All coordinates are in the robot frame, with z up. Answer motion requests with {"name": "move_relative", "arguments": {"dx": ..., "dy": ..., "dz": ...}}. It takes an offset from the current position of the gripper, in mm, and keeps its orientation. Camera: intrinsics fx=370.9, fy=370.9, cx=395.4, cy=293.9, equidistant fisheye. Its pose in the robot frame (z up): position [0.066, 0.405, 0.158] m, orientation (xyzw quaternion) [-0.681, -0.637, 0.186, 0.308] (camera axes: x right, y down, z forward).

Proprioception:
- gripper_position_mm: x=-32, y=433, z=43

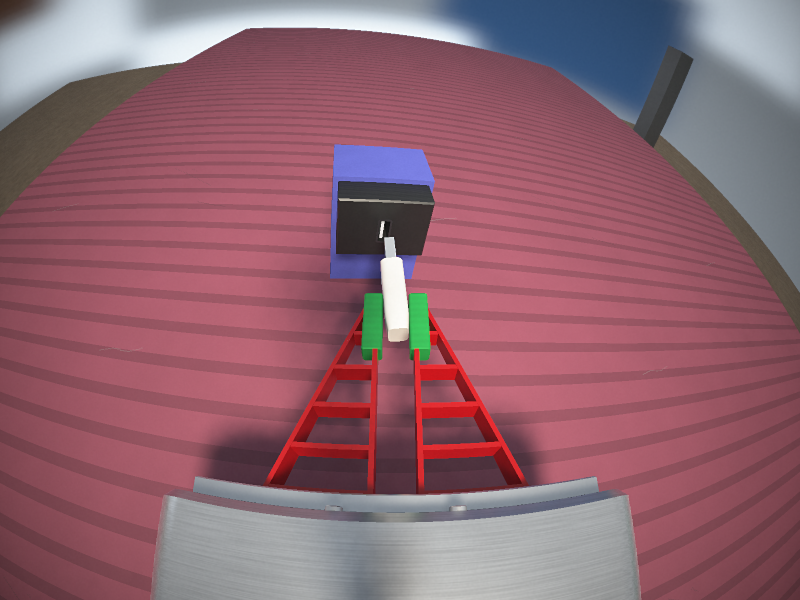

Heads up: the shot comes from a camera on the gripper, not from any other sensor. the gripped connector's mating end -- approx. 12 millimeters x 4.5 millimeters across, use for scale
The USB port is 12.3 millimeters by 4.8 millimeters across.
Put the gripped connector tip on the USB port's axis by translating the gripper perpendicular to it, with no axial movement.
{"name": "move_relative", "arguments": {"dx": 0, "dy": -2, "dz": 1}}
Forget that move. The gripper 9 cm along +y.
{"name": "move_relative", "arguments": {"dx": 0, "dy": 90, "dz": 0}}
